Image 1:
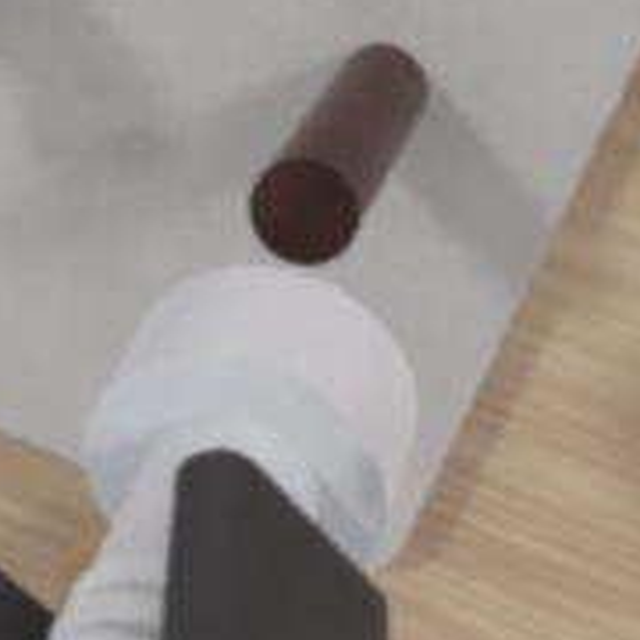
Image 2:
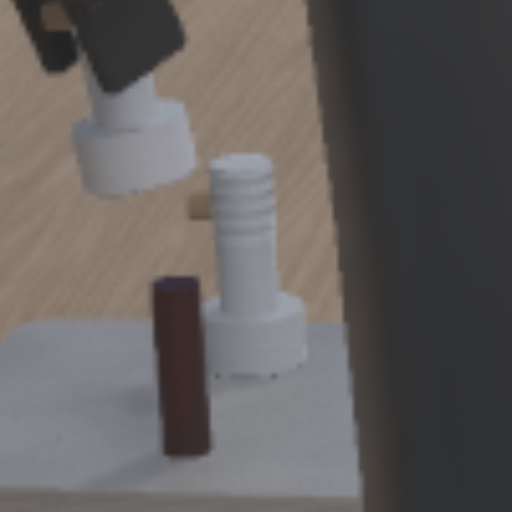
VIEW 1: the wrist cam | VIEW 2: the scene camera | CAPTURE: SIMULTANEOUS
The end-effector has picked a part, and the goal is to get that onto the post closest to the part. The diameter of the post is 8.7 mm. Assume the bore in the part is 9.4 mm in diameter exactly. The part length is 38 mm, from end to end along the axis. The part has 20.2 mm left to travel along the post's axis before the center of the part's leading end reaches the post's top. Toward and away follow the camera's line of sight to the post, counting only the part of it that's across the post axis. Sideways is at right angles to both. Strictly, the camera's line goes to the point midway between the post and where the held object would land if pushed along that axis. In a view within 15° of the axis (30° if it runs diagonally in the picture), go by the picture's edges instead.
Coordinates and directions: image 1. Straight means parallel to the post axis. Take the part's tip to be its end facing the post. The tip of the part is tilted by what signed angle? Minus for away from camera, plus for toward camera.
+7°
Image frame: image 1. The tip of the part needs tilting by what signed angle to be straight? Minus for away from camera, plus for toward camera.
-7°
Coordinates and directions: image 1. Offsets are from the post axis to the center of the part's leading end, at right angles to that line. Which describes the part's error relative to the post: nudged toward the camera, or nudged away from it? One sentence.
It's nudged away from the camera.
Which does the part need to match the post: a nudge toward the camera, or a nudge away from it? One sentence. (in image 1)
It needs a nudge toward the camera.
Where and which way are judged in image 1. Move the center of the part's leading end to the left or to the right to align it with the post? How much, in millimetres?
Left, 5 mm
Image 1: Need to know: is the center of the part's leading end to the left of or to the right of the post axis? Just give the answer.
Right
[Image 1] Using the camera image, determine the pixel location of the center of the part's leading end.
(273, 390)
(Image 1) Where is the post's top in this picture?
(303, 213)
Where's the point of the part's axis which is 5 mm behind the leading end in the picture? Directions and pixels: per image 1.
(254, 434)
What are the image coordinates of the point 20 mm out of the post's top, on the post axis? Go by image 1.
(233, 323)
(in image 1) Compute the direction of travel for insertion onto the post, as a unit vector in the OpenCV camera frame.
[0.26, -0.52, 0.81]
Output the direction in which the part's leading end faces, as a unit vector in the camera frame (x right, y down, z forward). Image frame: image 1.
[0.26, -0.64, 0.73]
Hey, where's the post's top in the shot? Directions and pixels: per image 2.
(175, 283)
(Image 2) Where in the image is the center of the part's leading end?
(140, 176)
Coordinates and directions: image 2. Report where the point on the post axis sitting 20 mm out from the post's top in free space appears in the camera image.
(166, 170)
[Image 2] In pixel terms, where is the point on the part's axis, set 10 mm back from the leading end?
(128, 121)
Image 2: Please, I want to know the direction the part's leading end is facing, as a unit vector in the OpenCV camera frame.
[0.20, 0.95, 0.23]
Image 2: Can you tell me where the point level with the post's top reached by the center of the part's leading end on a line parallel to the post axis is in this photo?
(149, 290)
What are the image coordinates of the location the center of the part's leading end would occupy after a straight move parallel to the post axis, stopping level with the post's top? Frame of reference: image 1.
(338, 272)
